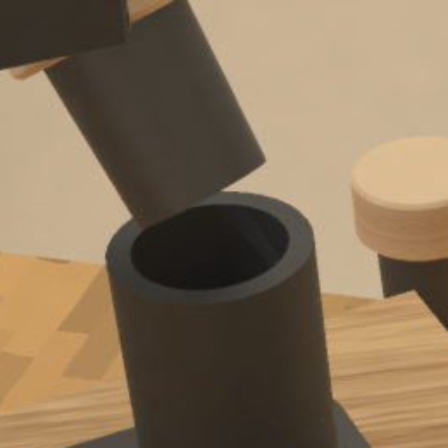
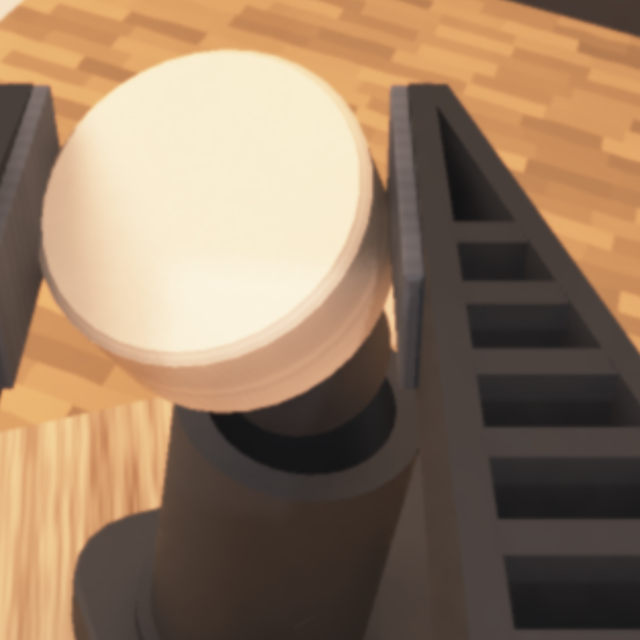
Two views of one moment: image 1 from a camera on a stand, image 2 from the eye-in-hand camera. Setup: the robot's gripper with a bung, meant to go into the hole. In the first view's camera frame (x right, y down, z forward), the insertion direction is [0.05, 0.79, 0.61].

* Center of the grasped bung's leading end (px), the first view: (202, 194)
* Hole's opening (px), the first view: (209, 246)
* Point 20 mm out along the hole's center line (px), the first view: (193, 131)
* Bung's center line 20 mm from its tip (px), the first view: (137, 74)
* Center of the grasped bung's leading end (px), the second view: (304, 347)
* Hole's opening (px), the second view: (301, 397)
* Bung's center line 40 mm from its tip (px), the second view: (205, 205)
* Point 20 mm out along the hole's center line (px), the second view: (325, 279)
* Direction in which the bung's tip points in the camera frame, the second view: [0.22, 0.48, 0.85]
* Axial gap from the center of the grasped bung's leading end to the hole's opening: 8.7 mm
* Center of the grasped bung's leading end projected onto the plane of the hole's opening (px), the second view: (294, 396)
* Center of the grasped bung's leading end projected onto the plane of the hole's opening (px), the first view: (210, 242)
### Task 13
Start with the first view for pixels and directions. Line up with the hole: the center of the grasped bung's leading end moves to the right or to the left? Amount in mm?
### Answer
Left, 0.1 mm
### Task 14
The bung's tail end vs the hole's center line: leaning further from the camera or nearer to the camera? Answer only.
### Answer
Further
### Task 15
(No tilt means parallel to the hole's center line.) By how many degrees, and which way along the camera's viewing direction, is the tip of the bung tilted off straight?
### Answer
26° toward the camera
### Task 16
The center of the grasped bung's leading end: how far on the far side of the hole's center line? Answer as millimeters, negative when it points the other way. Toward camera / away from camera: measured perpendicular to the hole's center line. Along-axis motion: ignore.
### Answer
0.9
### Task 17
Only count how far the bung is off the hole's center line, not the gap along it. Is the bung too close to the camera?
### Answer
No.
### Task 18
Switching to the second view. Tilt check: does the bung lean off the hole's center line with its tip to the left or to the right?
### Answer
Right
